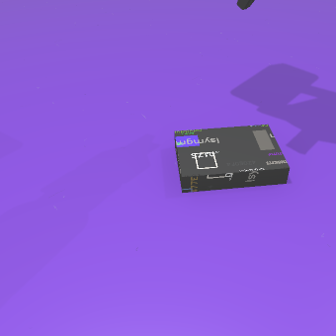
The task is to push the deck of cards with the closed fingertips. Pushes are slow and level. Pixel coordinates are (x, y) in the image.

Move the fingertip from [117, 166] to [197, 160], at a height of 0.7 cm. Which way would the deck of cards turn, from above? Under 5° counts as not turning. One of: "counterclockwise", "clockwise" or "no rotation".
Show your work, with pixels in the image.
In the image, it goes mostly right.
The center of mass is at [227, 156].
The push's line passes through the center of mass.
Pushing right, through the center of mass, slides it with almost no turn.
Answer: no rotation
